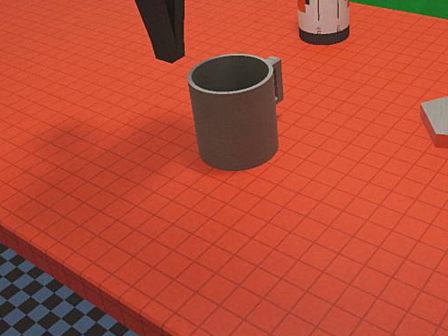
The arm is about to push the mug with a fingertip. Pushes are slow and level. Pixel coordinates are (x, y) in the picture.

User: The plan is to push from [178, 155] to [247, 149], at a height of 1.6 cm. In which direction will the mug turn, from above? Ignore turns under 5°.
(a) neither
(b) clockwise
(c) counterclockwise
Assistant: c
